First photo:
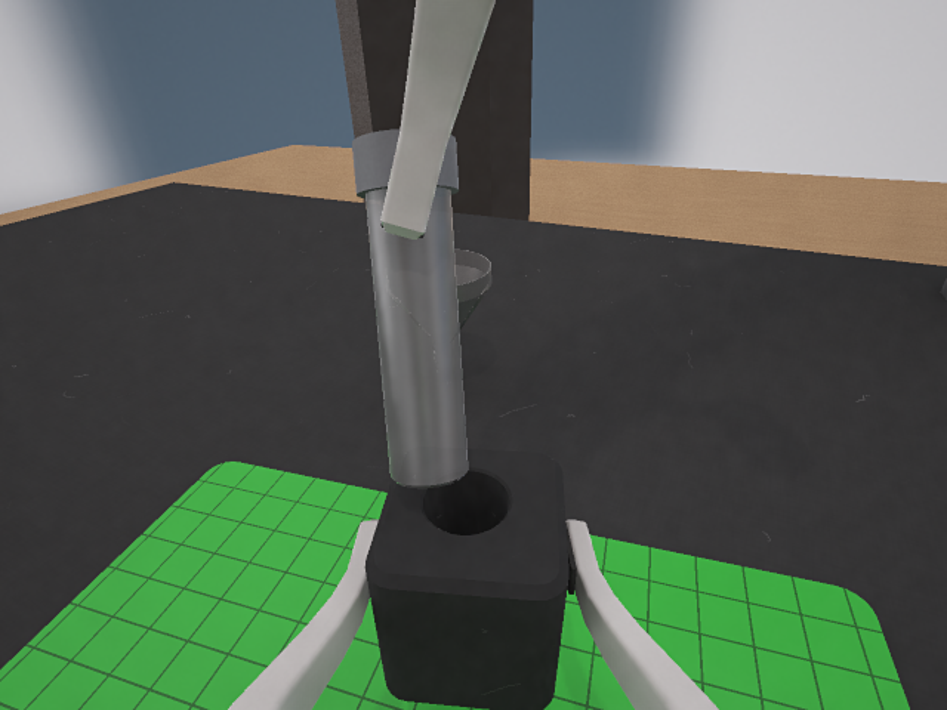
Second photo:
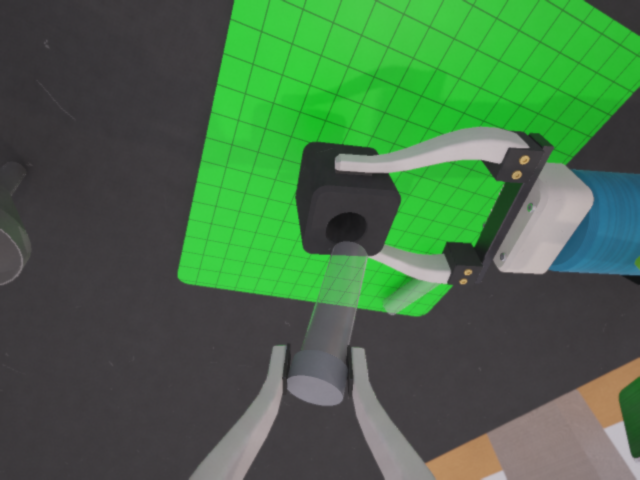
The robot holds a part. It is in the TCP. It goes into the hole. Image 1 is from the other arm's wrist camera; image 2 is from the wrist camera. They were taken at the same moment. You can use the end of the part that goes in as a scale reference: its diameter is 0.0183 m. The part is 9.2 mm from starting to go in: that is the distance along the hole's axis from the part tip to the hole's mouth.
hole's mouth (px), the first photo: (466, 498)
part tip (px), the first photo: (429, 474)
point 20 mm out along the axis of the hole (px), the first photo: (464, 435)
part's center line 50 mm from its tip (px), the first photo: (413, 258)
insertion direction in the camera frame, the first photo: [0.01, 0.86, 0.52]
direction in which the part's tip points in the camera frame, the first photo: [0.06, 0.98, 0.17]
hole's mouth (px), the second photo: (346, 229)
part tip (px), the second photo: (350, 253)
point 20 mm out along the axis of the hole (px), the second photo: (354, 256)
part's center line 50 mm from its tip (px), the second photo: (328, 335)
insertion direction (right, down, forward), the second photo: [-0.14, -0.67, 0.73]
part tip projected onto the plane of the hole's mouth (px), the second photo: (346, 241)
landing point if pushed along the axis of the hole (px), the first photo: (431, 502)

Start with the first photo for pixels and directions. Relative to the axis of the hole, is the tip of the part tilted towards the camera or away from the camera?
towards

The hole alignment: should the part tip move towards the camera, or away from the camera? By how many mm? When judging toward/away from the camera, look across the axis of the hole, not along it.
away, 0.5 mm

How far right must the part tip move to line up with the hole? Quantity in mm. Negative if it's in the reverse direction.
8.4

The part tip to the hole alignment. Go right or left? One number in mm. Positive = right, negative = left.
8.4
